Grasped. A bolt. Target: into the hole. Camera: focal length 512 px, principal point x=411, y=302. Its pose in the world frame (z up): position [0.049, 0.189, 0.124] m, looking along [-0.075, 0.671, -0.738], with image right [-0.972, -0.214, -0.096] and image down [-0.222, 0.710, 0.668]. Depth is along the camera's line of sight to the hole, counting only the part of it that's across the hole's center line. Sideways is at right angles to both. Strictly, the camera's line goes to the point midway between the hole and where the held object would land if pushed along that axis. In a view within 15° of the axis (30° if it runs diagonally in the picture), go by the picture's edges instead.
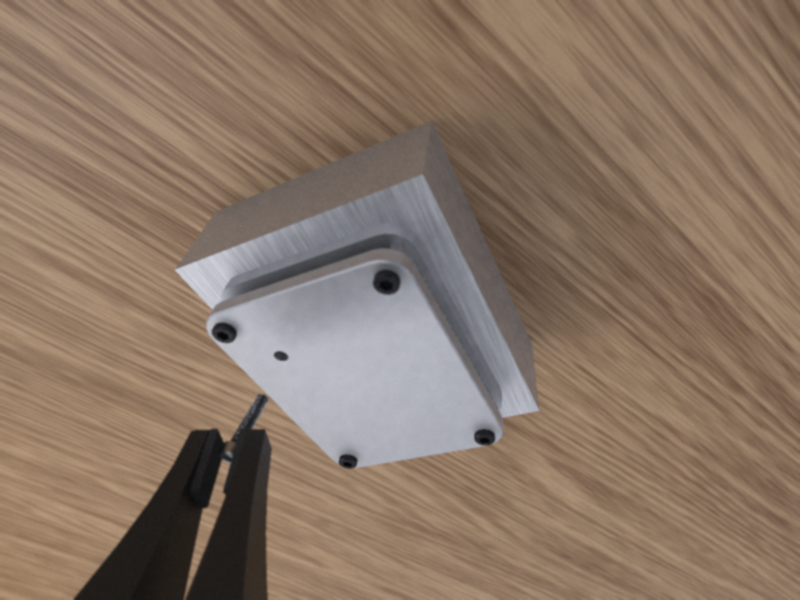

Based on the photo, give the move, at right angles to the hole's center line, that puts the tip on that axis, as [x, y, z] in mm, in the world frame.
[-0.9, -2.2, 0.0]
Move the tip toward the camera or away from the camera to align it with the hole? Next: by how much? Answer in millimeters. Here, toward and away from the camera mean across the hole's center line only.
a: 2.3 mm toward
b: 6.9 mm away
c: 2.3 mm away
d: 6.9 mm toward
a
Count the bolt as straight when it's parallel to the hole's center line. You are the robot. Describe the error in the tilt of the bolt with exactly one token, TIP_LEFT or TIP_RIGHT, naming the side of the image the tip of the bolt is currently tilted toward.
TIP_RIGHT
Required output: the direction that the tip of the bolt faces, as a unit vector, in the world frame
[-0.14, -0.01, -0.99]
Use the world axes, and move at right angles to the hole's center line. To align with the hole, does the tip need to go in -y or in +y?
-y
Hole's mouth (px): x=281, y=356
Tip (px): x=263, y=397
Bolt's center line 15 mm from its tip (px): x=231, y=451
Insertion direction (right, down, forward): [0.10, -0.67, 0.74]
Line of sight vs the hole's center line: 52°
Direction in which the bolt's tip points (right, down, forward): [0.24, -0.64, 0.74]
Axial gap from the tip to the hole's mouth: 11.4 mm
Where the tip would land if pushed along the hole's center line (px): x=277, y=360
